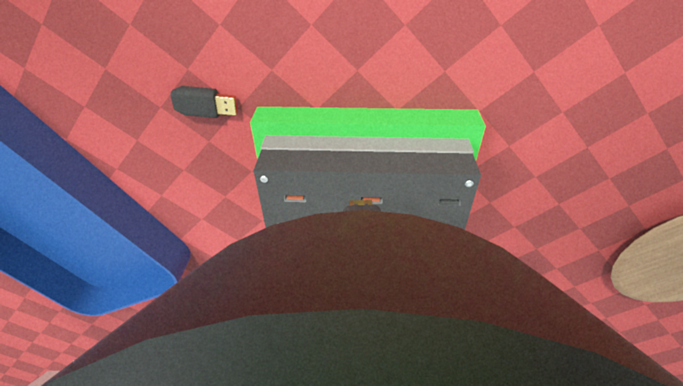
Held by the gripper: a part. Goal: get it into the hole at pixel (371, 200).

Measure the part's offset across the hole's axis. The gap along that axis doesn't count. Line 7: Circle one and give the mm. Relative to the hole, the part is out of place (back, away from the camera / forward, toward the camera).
Forward, toward the camera, 13.9 mm
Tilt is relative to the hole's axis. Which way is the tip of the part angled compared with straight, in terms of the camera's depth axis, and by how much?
Away from the camera, 18°
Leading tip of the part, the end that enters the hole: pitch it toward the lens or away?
Toward the lens
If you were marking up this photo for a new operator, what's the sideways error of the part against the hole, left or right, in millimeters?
Left, 6.2 mm
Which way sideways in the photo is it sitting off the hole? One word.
left
